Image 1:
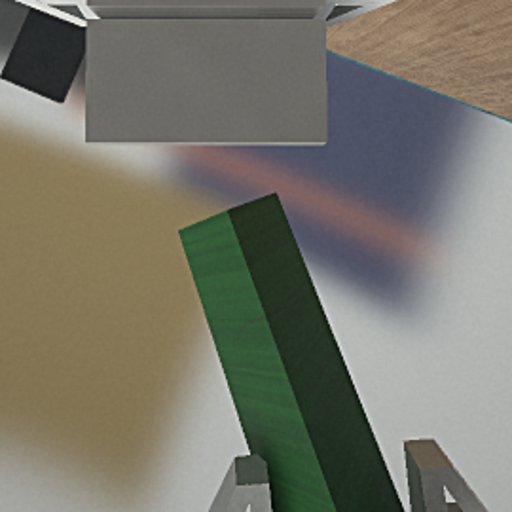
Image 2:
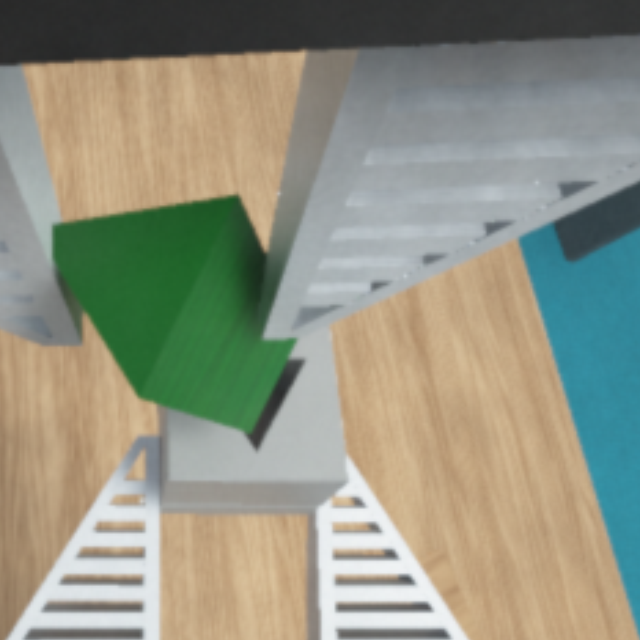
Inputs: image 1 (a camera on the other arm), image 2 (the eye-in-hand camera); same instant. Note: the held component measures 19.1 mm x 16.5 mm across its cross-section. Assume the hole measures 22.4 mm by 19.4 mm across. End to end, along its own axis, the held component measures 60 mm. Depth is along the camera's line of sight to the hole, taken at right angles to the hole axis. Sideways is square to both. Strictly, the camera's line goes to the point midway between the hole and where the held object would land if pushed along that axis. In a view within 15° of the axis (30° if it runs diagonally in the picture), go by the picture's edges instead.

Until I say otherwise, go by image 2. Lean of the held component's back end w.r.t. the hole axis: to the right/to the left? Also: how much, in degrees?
11° left

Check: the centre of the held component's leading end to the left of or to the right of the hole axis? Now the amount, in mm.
2.2 mm left

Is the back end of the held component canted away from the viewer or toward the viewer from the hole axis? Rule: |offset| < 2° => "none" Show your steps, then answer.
Leading end at (247, 369)
50 mm back along its center line: (165, 300)
If it were straight, that would be at (334, 162)
The difference has a component of 158.7 px toward the viewer
At about 8.03 px/mm, that's 158.7 / 8.03 = 19.8 mm
Its back end leans asin(19.8 / 50) = 23° that way, so its leading end points away from the viewer
Final answer: Toward

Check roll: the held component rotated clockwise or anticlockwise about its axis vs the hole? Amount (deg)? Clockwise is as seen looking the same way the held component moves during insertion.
0°

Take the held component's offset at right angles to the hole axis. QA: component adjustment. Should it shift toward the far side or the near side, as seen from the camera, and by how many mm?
Far side, 3.8 mm

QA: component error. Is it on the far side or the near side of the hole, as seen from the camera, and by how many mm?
Near side, 3.8 mm
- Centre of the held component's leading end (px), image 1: (227, 210)
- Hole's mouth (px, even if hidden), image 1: (206, 130)
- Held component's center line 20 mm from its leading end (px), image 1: (273, 337)
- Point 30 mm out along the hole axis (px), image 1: (206, 305)
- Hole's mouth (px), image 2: (252, 387)
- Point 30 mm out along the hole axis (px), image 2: (289, 307)
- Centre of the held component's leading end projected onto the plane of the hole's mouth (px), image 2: (234, 399)
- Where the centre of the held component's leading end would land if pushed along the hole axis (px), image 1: (227, 132)

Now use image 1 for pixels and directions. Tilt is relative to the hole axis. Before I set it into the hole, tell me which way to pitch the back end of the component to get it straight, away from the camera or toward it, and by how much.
Away from the camera by 17°
